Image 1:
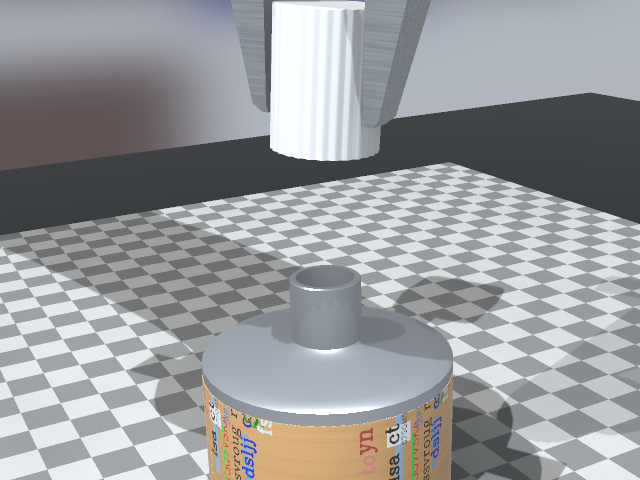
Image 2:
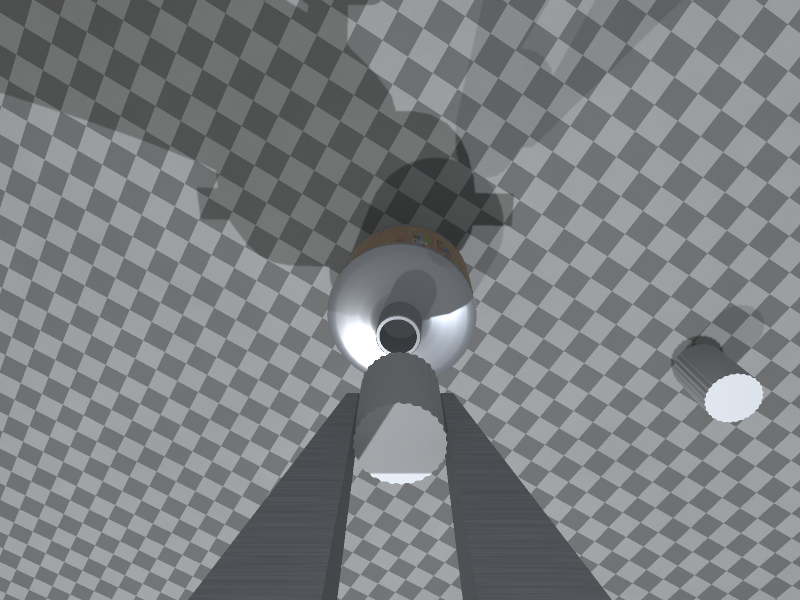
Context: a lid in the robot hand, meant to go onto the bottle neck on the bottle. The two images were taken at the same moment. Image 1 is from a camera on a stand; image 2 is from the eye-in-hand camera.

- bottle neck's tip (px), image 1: (325, 276)
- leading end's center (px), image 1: (324, 147)
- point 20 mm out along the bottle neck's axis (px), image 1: (322, 197)
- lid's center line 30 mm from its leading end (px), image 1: (329, 12)
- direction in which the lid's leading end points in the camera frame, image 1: [-0.03, 0.94, 0.33]
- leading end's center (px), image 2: (400, 387)
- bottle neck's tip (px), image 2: (398, 336)
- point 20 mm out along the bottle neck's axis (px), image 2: (394, 359)
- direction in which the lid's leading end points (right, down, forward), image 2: [0.00, -0.31, 0.95]
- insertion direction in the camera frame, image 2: [0.06, -0.33, 0.94]
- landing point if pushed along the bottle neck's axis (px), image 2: (405, 344)
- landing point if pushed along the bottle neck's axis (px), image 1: (328, 282)
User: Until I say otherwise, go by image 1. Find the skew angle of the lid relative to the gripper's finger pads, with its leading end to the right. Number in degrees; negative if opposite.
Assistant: 0
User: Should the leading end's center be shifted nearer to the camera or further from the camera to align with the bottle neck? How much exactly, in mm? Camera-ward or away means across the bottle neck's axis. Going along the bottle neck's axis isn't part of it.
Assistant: further, 4.3 mm
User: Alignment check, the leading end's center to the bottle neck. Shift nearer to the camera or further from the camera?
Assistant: further
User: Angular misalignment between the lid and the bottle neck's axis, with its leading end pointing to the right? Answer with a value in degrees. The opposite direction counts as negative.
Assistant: -4
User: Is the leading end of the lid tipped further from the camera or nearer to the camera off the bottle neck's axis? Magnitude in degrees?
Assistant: further, 1°
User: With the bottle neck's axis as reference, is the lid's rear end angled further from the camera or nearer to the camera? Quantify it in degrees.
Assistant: nearer, 1°
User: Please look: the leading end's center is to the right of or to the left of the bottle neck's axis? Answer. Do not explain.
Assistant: right
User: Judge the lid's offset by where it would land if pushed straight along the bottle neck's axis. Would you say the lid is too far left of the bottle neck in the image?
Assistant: No
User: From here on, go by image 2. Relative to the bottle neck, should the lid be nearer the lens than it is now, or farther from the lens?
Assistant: Nearer
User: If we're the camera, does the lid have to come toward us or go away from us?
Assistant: toward us
